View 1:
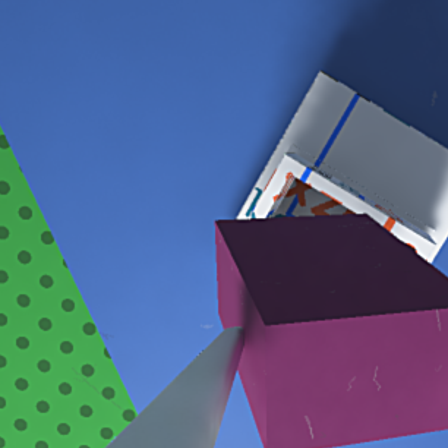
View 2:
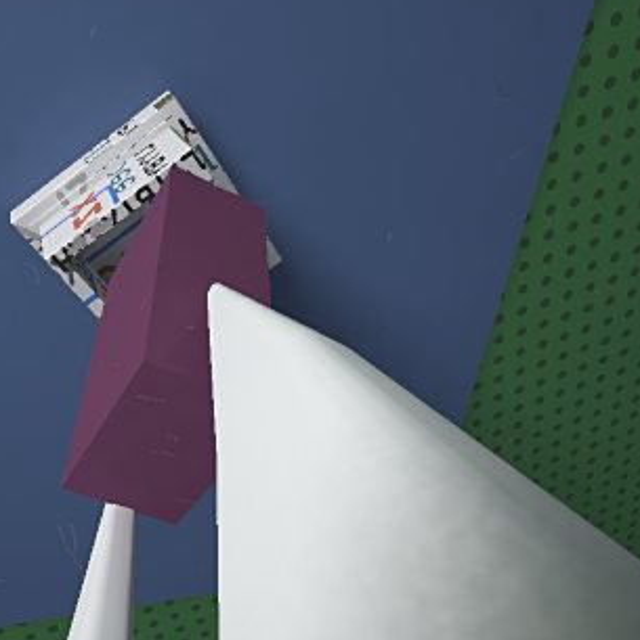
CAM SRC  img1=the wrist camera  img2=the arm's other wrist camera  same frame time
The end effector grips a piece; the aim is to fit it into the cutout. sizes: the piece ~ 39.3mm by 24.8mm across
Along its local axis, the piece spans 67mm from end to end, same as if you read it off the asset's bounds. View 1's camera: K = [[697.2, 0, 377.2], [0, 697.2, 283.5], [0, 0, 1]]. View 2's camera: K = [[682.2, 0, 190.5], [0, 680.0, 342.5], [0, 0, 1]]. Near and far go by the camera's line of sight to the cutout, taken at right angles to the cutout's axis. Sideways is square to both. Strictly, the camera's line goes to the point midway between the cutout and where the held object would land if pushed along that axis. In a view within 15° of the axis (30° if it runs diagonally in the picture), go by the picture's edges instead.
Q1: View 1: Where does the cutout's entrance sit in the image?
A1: (330, 252)

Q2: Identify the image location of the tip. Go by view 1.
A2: (293, 262)

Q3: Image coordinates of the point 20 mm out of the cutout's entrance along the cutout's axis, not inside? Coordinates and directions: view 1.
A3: (326, 263)

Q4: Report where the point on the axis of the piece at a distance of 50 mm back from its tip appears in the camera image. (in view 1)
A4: (349, 341)

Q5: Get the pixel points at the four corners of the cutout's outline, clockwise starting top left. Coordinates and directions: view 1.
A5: (290, 173), (416, 249), (368, 328), (243, 256)

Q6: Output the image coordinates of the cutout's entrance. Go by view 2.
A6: (155, 251)

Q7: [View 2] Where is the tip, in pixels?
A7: (182, 247)

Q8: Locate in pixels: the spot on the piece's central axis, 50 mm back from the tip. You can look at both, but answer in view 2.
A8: (168, 387)

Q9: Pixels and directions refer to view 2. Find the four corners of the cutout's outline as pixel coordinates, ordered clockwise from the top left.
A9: (66, 261), (188, 168), (239, 242), (125, 327)

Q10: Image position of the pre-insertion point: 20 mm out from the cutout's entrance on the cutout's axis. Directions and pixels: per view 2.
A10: (170, 280)

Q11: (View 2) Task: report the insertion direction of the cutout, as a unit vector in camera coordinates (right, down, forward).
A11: [-0.24, -0.48, 0.84]

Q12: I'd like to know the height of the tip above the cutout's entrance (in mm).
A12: 18 mm

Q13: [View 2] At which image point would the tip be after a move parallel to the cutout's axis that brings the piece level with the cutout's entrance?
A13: (167, 223)

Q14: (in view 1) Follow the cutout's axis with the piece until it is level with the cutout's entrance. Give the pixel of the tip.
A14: (299, 253)

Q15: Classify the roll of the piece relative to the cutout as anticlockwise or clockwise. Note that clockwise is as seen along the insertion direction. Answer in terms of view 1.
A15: Anticlockwise

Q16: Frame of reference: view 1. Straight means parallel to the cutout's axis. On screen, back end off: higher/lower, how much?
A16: Lower, 10°

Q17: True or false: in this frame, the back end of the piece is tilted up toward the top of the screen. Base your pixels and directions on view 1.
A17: False

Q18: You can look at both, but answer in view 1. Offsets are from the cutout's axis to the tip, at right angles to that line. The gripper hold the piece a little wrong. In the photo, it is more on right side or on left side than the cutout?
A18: Left side
